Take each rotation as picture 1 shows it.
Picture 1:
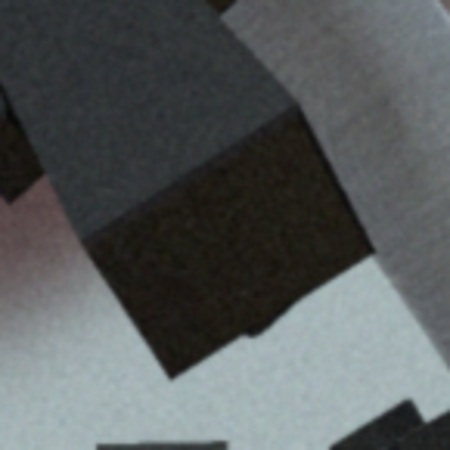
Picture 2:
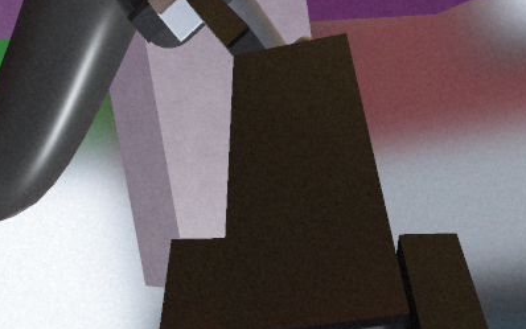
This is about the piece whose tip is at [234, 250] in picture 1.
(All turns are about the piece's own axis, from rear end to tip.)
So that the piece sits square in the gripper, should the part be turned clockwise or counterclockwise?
Counterclockwise
